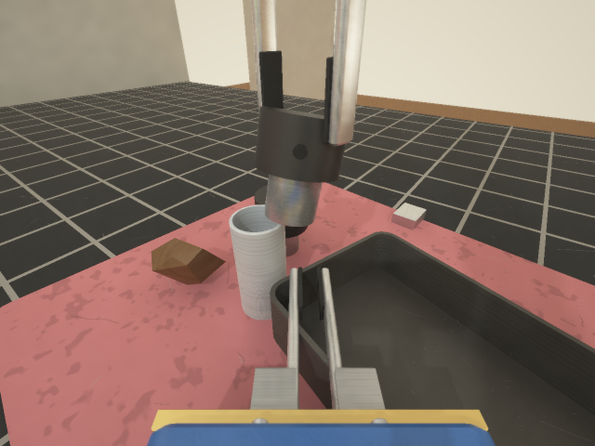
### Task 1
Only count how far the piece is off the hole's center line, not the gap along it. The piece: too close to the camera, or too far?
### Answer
Too close
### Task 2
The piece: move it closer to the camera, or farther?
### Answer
Farther
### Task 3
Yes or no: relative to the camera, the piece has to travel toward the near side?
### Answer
No
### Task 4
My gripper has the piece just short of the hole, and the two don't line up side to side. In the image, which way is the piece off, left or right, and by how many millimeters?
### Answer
Right, 16 mm
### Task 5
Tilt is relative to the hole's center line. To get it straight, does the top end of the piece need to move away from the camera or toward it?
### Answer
Toward
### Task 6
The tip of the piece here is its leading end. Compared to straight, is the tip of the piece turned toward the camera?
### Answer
Yes
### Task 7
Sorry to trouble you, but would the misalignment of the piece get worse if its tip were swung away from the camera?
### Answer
No
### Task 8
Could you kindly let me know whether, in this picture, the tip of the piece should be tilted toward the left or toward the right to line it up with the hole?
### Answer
The tip should be tilted toward the right.
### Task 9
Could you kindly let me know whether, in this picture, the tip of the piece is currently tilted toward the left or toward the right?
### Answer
The tip is tilted toward the left.
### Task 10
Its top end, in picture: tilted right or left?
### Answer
right
